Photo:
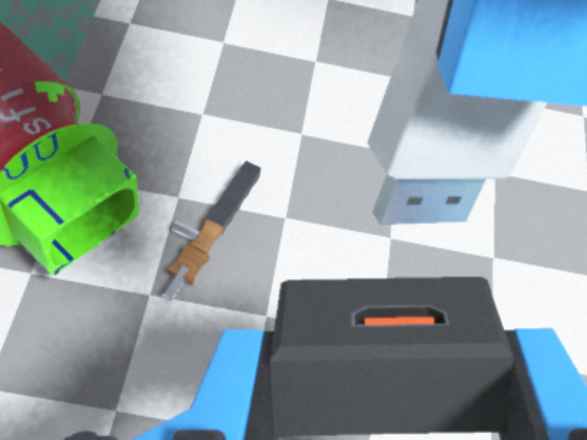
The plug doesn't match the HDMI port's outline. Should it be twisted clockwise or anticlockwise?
clockwise
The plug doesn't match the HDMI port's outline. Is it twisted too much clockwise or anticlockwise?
anticlockwise
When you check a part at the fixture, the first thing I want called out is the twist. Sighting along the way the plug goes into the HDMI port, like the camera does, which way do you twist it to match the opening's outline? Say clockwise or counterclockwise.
clockwise
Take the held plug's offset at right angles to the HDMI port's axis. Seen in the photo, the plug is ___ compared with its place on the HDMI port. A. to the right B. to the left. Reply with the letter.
A
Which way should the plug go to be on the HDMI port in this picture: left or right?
left
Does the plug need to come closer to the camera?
No.
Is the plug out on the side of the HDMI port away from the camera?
No
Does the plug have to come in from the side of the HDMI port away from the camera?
No
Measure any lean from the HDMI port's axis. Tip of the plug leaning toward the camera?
No
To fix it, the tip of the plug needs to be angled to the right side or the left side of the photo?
It needs to be angled to the right side.
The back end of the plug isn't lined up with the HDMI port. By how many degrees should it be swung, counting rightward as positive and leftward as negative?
-18°
